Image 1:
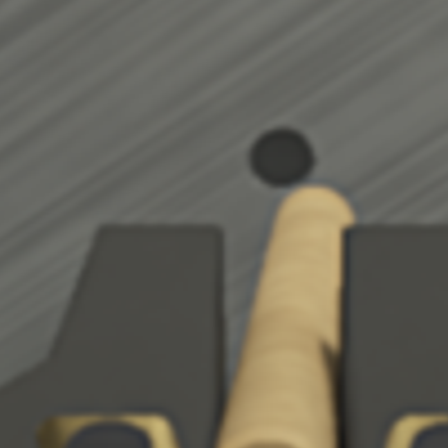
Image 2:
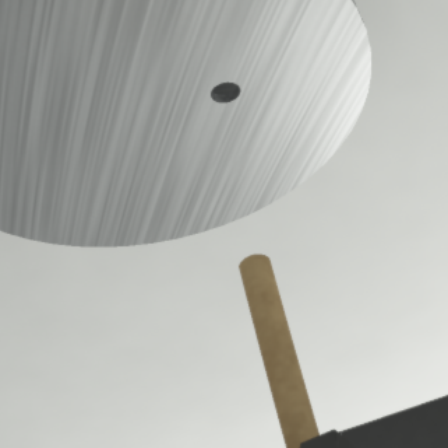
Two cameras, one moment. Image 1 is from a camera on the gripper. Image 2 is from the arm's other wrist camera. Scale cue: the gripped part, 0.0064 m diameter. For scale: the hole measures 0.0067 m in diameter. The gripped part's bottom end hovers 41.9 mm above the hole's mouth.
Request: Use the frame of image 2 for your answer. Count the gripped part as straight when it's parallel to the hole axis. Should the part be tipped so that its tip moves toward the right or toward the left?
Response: Its tip should move toward the right.

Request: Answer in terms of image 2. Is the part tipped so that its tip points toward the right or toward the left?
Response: Its tip points toward the left.

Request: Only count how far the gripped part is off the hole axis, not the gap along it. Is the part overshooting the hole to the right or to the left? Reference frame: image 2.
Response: left

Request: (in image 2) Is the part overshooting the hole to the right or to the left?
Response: left

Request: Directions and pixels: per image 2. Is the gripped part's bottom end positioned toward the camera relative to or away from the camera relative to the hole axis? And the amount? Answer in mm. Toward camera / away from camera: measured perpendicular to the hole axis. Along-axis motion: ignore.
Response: away, 3.1 mm

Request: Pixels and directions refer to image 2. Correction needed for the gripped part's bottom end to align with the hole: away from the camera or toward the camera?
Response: toward
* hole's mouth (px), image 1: [281, 160]
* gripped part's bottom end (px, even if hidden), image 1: [314, 224]
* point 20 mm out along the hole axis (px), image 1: [281, 197]
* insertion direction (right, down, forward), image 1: [0.03, -0.24, 0.97]
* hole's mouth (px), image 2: [225, 92]
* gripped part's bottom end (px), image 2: [254, 261]
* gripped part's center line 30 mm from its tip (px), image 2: [291, 400]
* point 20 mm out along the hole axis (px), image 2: [239, 162]
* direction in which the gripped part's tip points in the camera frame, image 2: [-0.29, -0.86, 0.41]
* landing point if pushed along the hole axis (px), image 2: [221, 103]
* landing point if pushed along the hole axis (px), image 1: [308, 141]
